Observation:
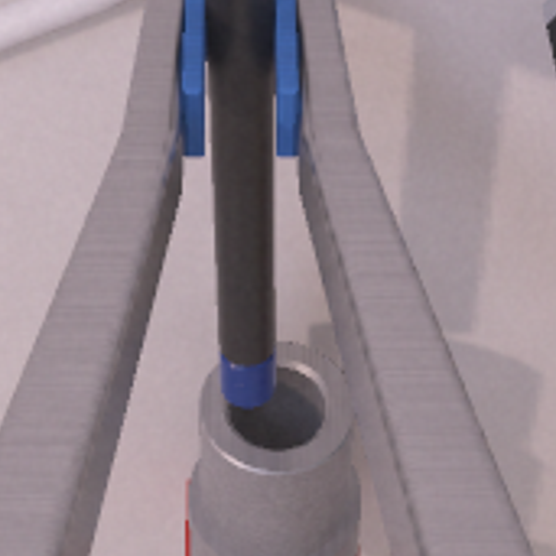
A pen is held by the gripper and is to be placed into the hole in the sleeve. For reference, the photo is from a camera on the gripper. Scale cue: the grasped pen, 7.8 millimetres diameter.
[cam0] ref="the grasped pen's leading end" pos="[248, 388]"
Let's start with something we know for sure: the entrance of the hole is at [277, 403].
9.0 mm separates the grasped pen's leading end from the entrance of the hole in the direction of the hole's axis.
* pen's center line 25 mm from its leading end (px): [245, 273]
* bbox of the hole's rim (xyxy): [228, 363, 325, 446]
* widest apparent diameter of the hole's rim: 98 px
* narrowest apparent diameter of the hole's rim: 83 px
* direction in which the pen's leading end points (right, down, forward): [0.02, 0.77, 0.64]
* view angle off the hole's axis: 35°
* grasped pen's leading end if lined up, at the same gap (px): [278, 366]
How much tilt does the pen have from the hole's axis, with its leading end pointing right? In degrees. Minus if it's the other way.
1
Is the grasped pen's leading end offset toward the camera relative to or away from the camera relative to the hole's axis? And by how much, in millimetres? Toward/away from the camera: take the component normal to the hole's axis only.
4 mm toward
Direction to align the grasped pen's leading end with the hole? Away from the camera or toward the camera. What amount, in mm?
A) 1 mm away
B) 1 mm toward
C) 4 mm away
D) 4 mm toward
C
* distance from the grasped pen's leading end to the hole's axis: 6 mm
